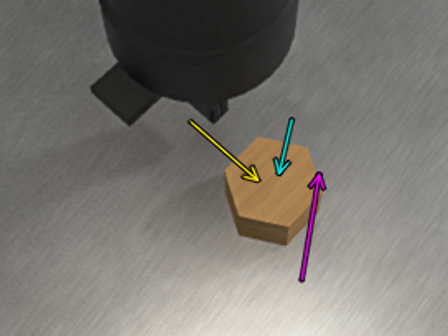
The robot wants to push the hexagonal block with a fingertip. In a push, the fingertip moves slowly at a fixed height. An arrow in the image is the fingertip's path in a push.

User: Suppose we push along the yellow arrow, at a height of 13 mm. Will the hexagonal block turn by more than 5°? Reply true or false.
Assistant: false
